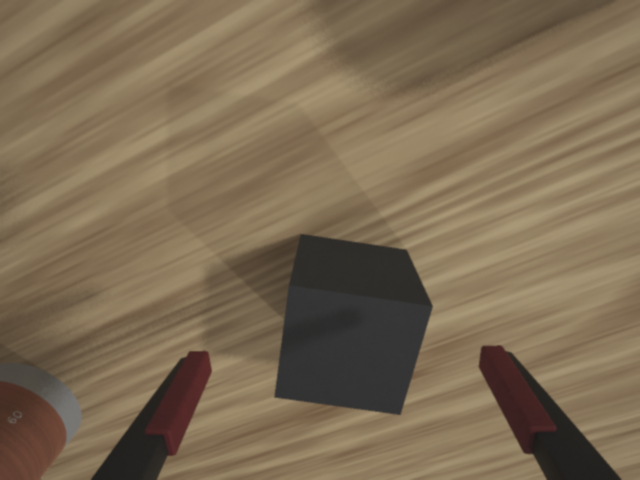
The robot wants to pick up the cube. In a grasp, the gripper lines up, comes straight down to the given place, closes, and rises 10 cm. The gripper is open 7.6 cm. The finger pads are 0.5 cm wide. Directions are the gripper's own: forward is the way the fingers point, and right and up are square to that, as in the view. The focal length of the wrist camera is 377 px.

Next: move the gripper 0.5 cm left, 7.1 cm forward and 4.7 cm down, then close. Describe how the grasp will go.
It's held firmly, and lifts cleanly.

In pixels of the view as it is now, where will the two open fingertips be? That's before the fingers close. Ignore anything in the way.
(257, 343) and (408, 340)

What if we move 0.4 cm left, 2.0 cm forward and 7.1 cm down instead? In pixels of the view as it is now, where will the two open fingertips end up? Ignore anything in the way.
(242, 468) and (431, 467)

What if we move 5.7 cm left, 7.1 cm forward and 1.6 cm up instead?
(130, 231) and (296, 225)

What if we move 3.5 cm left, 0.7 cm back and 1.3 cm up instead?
(65, 338) and (354, 332)

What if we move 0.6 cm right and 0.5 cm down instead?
(234, 373) and (499, 369)

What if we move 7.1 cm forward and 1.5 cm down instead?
(260, 286) and (421, 282)
